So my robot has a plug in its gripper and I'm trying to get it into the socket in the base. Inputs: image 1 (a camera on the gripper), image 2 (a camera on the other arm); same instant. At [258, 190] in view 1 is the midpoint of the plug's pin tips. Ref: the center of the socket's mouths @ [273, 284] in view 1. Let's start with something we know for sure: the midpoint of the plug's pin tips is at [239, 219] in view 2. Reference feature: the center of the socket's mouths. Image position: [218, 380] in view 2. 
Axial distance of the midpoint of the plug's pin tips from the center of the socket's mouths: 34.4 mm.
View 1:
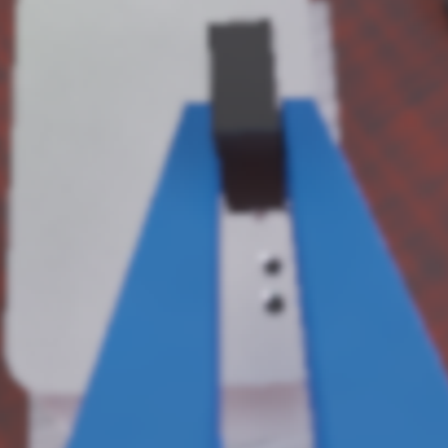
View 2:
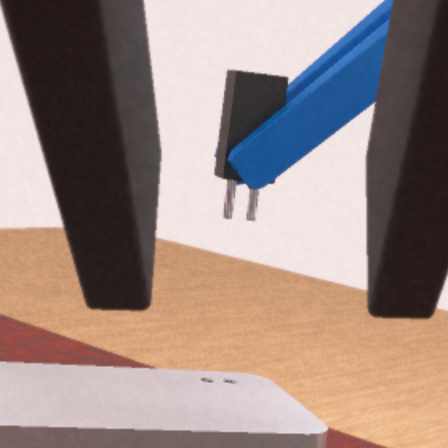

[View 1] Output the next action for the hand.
It's lined up and straight, so push it straight in.
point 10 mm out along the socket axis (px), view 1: [270, 260]
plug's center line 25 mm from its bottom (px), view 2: [254, 97]
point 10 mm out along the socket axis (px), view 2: [224, 334]
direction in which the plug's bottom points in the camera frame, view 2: [-0.12, 0.98, 0.17]
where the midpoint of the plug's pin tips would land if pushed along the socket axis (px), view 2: [218, 380]
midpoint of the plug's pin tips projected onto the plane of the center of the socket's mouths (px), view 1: [270, 283]
